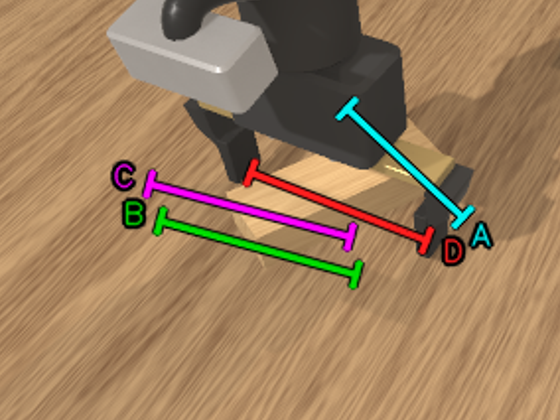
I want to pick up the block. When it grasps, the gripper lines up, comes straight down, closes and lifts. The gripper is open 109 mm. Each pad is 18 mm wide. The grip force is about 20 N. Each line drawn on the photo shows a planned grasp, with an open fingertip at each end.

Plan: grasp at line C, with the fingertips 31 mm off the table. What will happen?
The fingers miss it, and close on air.
